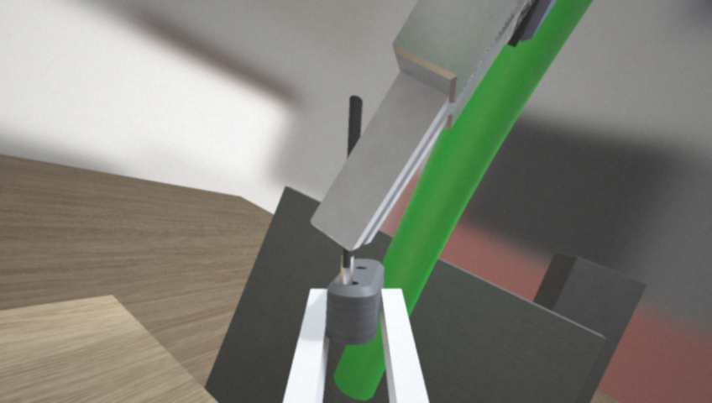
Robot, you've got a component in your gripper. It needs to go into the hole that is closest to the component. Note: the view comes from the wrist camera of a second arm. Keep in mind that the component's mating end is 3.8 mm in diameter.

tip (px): [346, 283]
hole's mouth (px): [351, 283]
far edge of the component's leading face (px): [346, 281]
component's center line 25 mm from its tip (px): [350, 201]
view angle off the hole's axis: 75°
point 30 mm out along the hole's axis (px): [356, 186]
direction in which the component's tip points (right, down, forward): [-0.05, 1.00, -0.01]
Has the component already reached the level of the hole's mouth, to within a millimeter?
yes
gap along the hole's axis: 0.2 mm
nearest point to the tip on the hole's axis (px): [351, 282]
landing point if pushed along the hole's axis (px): [346, 284]
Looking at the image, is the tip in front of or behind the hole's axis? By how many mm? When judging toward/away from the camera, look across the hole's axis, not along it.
1.4 mm in front
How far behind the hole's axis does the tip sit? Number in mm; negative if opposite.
-1.4
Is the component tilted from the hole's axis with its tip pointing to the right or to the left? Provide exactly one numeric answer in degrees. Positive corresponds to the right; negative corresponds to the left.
0
